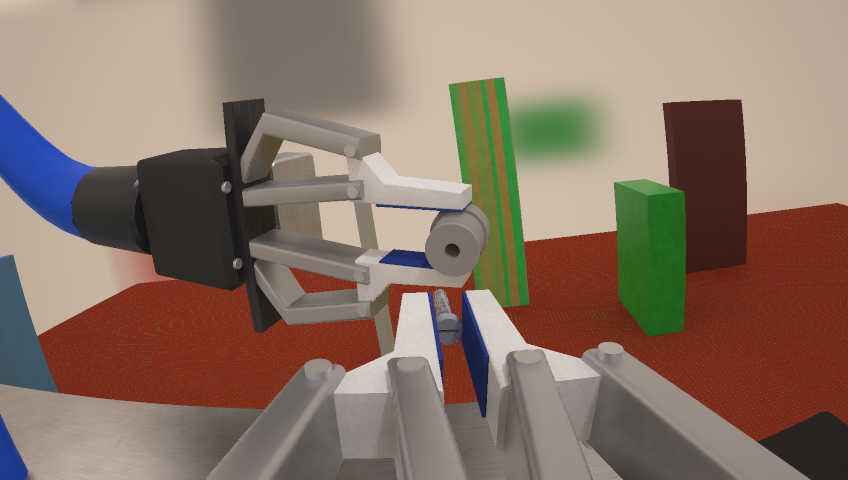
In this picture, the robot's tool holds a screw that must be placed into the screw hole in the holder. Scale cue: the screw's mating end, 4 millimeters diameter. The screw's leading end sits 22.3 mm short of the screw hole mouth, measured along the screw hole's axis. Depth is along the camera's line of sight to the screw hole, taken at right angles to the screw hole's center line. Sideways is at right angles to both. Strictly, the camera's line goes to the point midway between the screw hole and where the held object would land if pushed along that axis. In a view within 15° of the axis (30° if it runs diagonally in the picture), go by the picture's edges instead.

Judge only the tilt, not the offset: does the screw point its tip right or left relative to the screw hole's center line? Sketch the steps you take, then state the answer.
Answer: Tip at (439, 295)
20 mm back along its center line: (446, 325)
If it were straight, that would be at (425, 329)
The difference has a component of 17.7 px right
At about 4.03 px/mm, that's 17.7 / 4.03 = 4.4 mm
Its tail end leans asin(4.4 / 20) = 13° that way, so its tip points left
=> left

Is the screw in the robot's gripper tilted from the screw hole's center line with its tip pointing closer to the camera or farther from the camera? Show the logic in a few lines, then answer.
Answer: Tip at (439, 295)
20 mm back along its center line: (446, 325)
If it were straight, that would be at (425, 329)
The difference has a component of 10.4 px closer to the camera
At about 3.44 px/mm, that's 10.4 / 3.44 = 3.0 mm
Its tail end leans asin(3.0 / 20) = 9° that way, so its tip points farther from the camera
=> farther

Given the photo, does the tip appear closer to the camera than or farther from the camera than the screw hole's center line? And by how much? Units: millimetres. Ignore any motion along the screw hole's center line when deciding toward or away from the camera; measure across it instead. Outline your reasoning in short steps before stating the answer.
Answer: Tip at (439, 295), screw hole at (452, 250)
Gap along the axis ≈ 22.3 mm
Pushed straight in, it lands at (451, 266)
Its miss has a component of 14.6 px farther from the camera
Scale that way ≈ 2.81 px/mm
Offset = 14.6 / 2.81 = 5.2 mm
=> farther, 5.2 mm

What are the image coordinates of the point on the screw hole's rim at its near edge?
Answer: (454, 244)

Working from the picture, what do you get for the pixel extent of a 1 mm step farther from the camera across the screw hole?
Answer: 2.9

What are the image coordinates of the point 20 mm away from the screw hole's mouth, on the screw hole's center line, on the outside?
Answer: (441, 274)

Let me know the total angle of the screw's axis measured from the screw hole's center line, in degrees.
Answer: 15°
